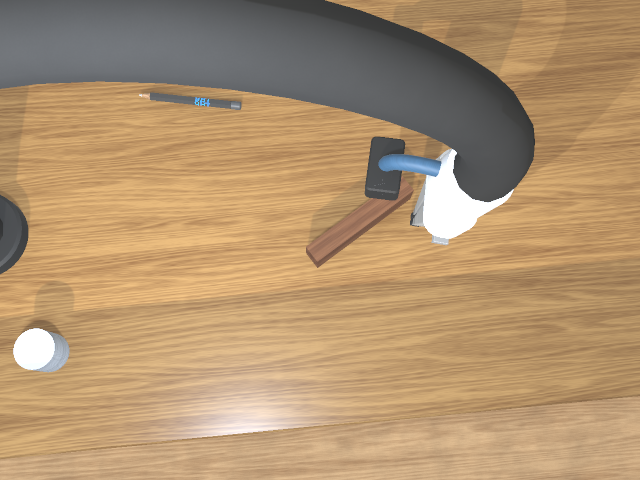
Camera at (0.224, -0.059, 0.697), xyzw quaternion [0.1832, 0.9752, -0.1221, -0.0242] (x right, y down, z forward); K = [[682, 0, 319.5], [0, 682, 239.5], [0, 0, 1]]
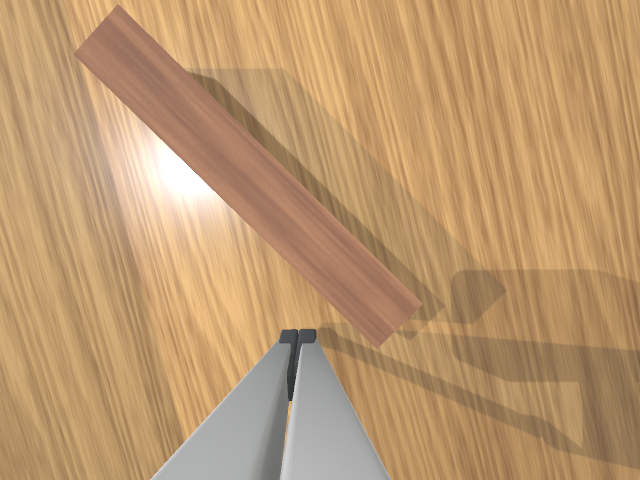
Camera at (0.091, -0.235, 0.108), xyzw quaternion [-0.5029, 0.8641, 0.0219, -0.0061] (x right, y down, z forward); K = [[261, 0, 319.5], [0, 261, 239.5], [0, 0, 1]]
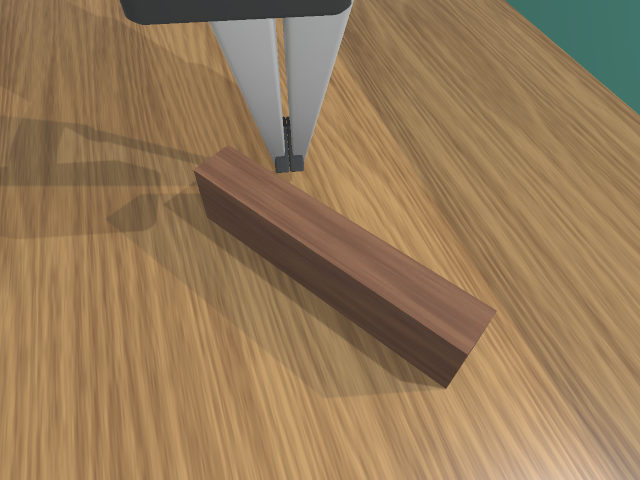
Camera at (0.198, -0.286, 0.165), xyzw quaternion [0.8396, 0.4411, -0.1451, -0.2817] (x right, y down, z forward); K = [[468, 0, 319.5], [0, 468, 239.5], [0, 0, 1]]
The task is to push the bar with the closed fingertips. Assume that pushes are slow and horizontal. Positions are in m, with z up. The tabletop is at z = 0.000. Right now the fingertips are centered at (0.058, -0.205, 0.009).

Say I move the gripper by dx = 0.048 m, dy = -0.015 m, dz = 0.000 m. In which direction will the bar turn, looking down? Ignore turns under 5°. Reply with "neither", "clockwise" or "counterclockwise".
counterclockwise

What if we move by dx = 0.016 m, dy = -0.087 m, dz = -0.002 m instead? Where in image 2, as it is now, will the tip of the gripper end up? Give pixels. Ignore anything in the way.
(477, 193)
